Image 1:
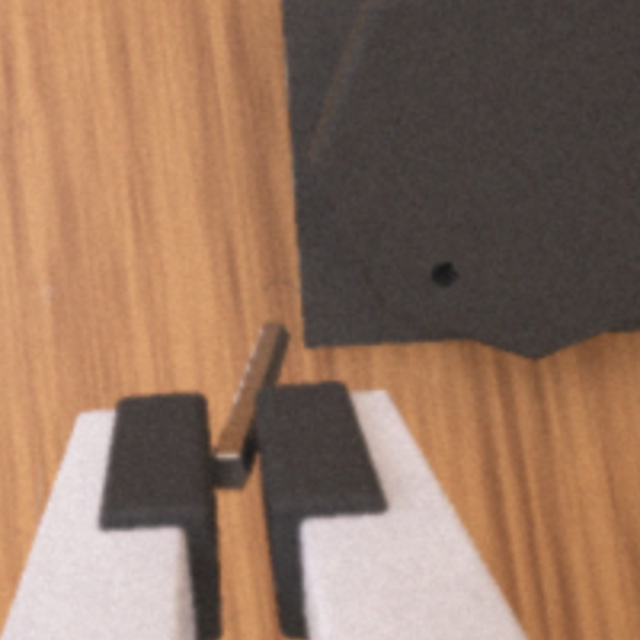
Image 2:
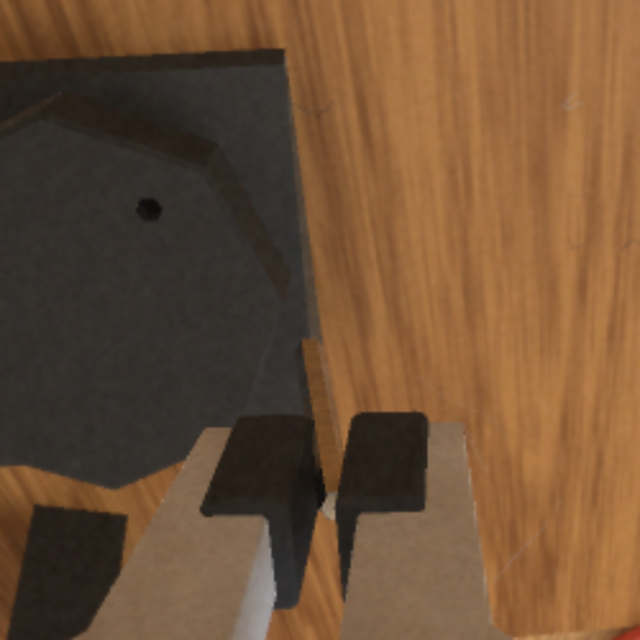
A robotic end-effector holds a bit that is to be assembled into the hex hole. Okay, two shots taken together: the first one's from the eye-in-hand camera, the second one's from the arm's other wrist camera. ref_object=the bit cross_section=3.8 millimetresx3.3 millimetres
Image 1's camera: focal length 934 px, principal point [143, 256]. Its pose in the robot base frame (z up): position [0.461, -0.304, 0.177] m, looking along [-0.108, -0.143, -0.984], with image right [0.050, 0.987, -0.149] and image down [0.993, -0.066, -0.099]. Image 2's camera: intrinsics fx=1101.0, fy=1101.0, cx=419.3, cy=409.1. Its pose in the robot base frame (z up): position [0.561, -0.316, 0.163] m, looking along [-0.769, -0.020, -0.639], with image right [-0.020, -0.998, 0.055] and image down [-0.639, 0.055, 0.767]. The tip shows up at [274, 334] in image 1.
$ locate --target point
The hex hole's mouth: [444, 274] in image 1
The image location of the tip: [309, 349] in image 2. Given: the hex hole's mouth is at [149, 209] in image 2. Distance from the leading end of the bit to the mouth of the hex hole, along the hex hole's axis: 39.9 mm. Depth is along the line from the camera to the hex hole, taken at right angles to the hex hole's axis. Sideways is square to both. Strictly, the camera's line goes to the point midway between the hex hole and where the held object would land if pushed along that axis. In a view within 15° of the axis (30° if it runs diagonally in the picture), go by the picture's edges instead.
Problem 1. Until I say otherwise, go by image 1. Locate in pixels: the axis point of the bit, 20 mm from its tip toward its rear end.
[252, 402]
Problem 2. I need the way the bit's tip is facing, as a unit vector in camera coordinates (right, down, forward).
[0.24, -0.25, 0.94]
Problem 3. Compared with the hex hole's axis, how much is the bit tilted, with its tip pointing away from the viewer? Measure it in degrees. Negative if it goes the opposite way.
5
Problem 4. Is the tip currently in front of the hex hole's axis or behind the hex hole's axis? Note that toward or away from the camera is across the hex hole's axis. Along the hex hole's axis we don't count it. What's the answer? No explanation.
in front
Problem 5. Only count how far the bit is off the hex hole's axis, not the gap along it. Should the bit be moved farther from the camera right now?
Yes
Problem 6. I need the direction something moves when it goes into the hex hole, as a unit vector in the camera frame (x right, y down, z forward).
[0.12, -0.30, 0.95]
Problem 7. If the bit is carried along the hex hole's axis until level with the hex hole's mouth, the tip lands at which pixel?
[270, 239]
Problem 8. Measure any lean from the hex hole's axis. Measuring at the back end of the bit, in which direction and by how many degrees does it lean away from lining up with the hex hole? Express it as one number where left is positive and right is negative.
+6°
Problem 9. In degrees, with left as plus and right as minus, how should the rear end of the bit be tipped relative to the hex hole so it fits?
-6°
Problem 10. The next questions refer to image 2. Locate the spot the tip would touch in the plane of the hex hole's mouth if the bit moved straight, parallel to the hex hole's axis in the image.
[321, 247]
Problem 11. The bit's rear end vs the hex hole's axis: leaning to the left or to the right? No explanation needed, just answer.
right
